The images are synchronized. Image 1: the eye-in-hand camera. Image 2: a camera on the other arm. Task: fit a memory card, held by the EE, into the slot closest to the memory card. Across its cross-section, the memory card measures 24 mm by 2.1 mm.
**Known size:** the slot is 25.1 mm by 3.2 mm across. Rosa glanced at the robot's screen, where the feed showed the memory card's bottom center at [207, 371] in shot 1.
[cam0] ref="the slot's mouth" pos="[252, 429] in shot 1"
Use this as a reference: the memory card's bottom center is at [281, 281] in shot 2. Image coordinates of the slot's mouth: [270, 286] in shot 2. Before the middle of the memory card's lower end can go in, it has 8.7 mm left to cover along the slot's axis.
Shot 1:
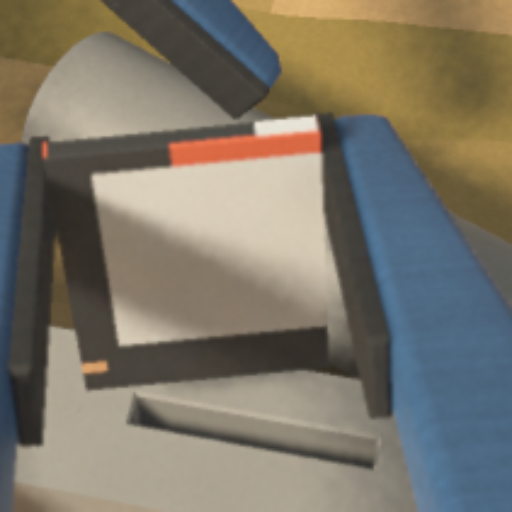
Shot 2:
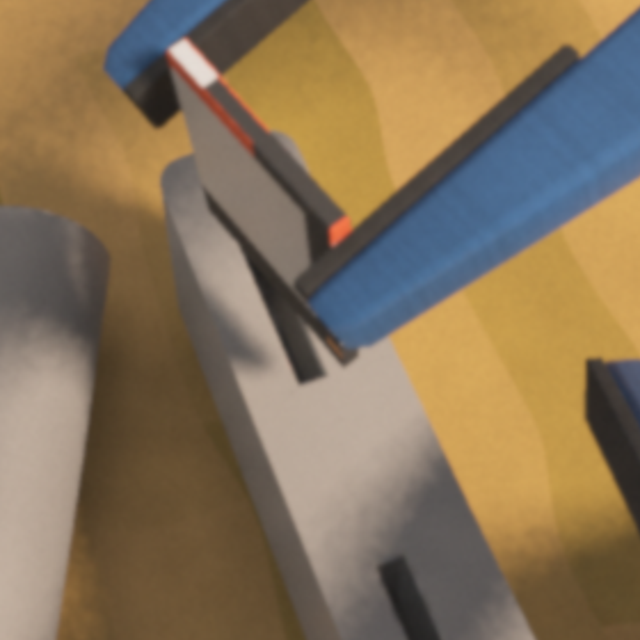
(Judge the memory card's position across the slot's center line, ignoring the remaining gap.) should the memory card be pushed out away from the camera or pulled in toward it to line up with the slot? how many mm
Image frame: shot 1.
pulled in toward the camera, 1.4 mm
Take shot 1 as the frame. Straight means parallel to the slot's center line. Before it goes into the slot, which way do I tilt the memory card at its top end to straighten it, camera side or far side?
Camera side
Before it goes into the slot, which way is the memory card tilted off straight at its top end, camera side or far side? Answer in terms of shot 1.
Far side
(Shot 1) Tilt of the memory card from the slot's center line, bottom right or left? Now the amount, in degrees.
1° right
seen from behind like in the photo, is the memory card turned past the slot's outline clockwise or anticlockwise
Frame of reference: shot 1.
anticlockwise
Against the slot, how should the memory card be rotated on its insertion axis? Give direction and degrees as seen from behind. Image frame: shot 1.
Clockwise 16°
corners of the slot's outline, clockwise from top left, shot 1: [136, 394], [377, 437], [373, 467], [129, 422]
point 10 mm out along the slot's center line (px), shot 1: [250, 375]
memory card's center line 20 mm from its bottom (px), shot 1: [191, 231]
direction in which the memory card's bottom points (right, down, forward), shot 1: [0.09, 0.82, 0.56]
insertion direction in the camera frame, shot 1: [0.06, 0.76, 0.64]
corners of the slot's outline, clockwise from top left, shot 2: [221, 204], [245, 196], [324, 374], [298, 384]
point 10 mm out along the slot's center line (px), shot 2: [269, 241]
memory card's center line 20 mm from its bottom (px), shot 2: [265, 194]
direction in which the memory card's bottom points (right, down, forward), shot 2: [0.09, 0.49, 0.86]
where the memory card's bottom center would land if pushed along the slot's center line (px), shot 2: [281, 319]
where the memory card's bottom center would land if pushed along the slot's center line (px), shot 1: [210, 418]
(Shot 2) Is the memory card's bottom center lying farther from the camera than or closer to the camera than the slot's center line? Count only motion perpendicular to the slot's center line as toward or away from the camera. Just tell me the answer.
closer
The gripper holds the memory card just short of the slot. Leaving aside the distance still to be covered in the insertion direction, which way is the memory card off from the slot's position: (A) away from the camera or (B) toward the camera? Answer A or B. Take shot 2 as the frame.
B
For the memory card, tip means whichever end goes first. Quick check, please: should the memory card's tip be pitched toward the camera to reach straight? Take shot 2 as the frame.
Yes
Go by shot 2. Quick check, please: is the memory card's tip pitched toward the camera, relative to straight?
No
